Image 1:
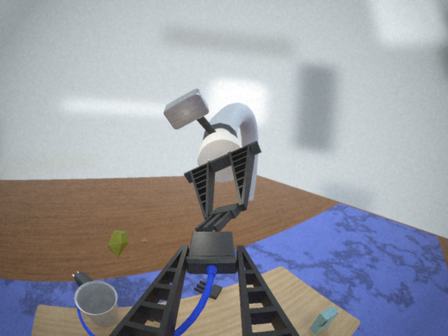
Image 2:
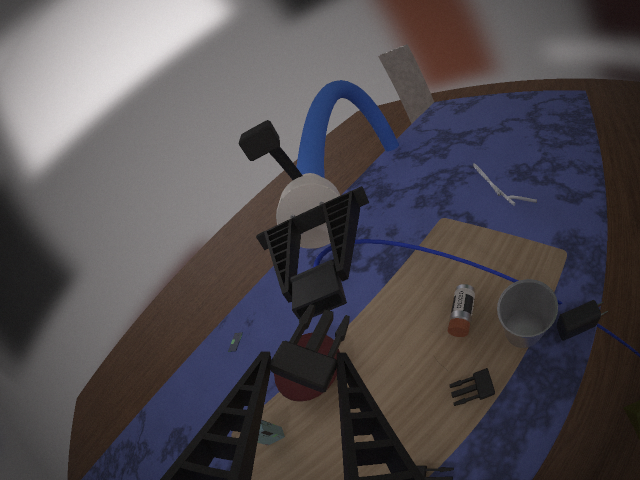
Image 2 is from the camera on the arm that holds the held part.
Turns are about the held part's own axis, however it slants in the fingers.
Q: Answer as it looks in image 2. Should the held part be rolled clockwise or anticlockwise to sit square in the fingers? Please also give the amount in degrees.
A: Clockwise, 2°

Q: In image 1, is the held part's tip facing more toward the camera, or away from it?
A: Toward

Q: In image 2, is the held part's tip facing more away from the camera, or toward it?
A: Away

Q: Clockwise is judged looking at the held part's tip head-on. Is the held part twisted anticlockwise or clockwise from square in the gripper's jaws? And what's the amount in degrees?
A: Clockwise, 2°

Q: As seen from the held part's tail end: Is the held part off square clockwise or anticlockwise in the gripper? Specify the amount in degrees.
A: Anticlockwise, 2°
